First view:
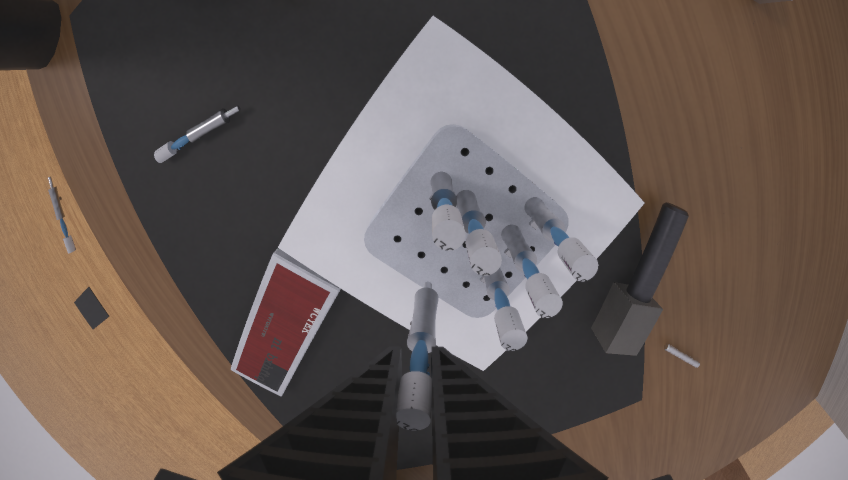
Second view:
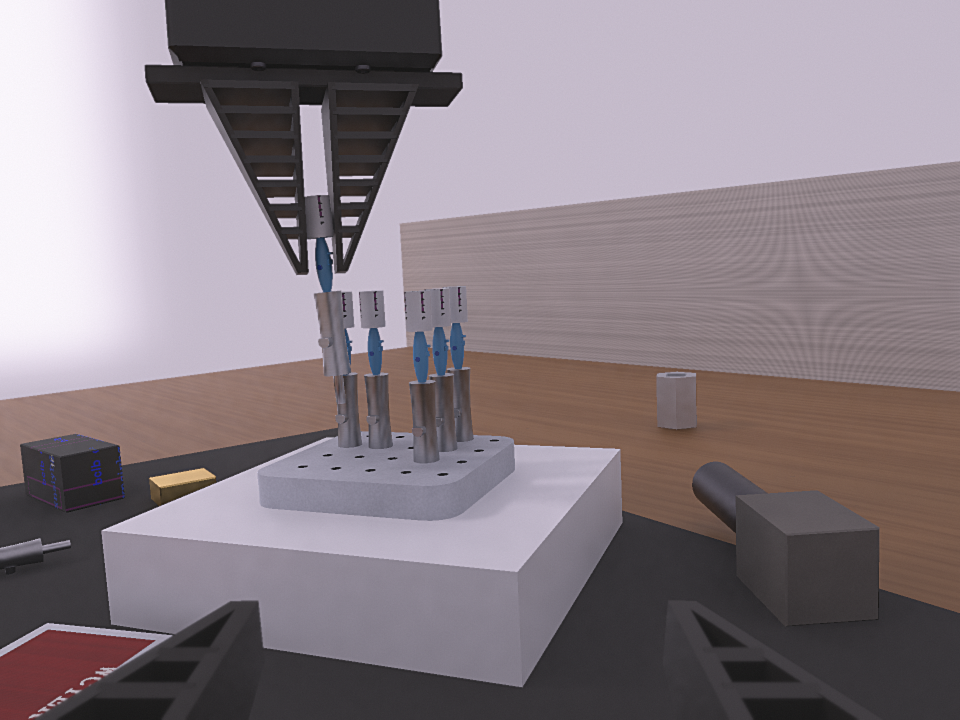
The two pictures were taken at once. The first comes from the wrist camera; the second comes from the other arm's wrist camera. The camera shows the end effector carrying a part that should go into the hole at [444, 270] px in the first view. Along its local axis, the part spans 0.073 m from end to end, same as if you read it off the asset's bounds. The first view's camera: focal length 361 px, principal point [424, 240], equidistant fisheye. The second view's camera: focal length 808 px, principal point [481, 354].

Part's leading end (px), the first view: [428, 285]
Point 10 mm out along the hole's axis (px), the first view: [445, 280]
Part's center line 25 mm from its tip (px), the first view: [424, 318]
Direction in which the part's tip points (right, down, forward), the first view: [0.07, -0.38, 0.92]
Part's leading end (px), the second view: [341, 403]
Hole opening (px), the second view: [370, 470]
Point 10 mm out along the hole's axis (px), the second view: [368, 442]
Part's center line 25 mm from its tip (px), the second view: [332, 334]
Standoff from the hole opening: 0.0242 m
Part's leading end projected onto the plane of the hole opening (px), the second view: [345, 469]
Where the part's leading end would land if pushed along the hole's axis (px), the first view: [428, 259]
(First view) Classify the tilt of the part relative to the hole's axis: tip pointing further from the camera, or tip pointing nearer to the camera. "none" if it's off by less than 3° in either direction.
none
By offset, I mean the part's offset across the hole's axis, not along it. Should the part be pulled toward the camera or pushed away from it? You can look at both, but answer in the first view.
pushed
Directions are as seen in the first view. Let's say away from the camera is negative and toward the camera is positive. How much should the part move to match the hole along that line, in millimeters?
-6.1 mm
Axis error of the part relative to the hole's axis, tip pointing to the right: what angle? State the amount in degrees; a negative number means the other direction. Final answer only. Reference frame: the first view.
3
